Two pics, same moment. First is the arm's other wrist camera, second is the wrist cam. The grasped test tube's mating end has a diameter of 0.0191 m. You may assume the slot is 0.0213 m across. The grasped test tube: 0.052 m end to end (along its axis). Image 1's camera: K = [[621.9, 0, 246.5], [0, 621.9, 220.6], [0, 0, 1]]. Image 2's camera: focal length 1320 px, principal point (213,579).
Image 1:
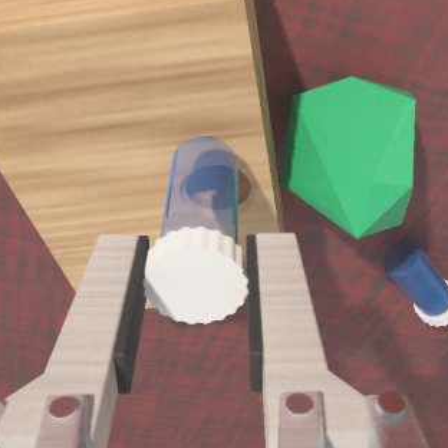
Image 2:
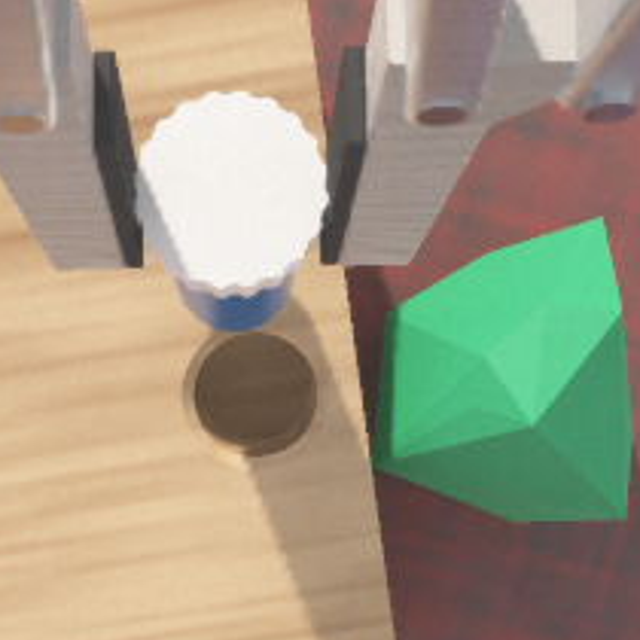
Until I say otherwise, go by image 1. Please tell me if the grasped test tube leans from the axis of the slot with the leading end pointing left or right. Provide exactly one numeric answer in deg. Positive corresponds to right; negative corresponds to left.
+1

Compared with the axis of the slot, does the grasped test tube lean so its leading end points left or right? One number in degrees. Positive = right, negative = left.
+1

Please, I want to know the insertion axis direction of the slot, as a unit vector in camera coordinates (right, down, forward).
[-0.02, -0.77, 0.64]

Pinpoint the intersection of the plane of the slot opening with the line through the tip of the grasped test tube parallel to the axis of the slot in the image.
(205,146)

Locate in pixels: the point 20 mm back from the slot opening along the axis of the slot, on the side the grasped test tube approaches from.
(217,241)

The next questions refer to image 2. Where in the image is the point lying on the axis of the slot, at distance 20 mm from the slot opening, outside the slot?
(258,410)

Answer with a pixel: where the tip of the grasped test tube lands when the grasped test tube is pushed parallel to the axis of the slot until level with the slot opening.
(234,272)

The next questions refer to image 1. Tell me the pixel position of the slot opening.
(218,193)

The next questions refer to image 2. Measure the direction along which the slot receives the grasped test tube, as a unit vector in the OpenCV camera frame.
[0.01, -0.25, 0.97]

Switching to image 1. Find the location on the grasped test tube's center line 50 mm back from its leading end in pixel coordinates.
(196,280)

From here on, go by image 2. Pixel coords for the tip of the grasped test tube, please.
(234,273)

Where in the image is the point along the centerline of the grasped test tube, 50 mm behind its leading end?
(230,194)

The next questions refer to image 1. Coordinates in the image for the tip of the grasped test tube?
(205,162)

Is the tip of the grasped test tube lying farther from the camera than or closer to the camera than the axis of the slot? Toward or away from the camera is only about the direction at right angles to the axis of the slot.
closer

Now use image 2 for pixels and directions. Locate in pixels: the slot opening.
(255,396)

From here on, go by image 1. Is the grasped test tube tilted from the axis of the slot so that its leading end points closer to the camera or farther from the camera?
farther

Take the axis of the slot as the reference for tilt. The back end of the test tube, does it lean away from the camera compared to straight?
No

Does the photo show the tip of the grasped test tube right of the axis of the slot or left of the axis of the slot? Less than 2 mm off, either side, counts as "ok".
left

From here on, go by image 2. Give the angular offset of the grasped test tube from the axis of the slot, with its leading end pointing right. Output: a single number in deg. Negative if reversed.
+1

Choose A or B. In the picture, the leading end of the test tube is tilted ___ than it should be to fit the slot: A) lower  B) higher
A
